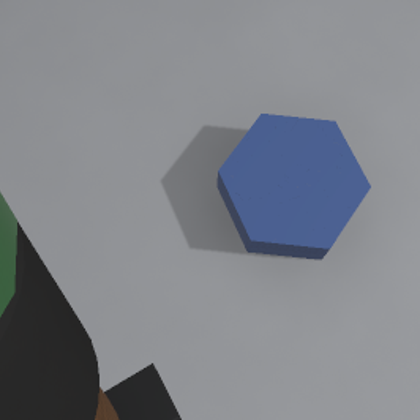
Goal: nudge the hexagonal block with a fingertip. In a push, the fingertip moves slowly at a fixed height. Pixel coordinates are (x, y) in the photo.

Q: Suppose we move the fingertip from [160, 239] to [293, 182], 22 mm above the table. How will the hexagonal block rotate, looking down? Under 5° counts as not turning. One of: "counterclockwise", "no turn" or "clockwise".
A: no turn

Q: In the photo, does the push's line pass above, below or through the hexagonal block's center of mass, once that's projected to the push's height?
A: Through it

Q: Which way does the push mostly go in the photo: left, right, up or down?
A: right
